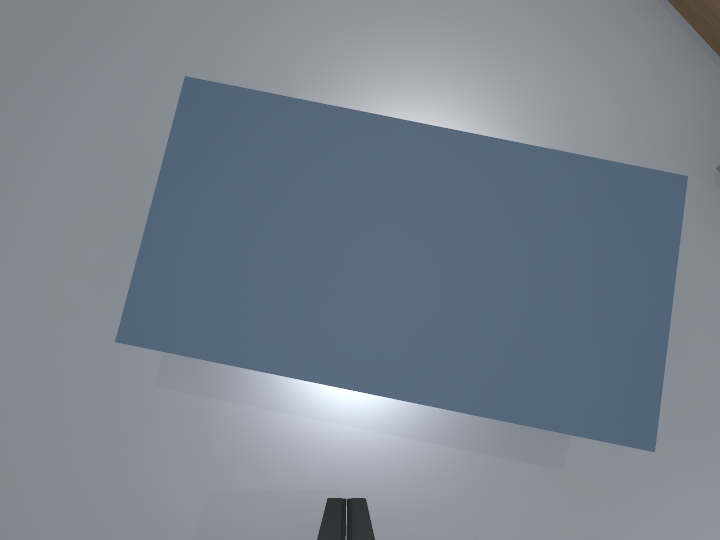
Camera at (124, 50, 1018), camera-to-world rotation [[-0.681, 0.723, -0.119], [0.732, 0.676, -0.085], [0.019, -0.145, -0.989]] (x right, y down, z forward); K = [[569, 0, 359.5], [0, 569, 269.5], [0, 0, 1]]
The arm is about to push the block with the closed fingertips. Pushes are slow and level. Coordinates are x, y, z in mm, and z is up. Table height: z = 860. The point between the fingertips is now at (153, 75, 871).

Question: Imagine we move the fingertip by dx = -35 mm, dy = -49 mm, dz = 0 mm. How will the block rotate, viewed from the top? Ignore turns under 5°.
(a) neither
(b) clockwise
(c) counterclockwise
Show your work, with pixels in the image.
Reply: The push goes from (346, 511) to (299, 274).
In the image, it goes mostly up.
The center of mass is at (401, 270). Projected to the push's height, it's at (397, 276).
The push's line passes left of the center of mass.
Pushing up, left of the center of mass, turns it clockwise.
Answer: b

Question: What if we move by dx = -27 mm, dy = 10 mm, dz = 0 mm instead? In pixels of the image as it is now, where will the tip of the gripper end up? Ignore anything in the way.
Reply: (448, 457)

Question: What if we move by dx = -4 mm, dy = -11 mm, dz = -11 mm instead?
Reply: (328, 458)

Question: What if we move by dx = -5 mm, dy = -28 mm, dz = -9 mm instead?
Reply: (282, 414)

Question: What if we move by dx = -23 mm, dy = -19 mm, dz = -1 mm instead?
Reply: (352, 387)

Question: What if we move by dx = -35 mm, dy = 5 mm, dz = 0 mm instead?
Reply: (457, 417)
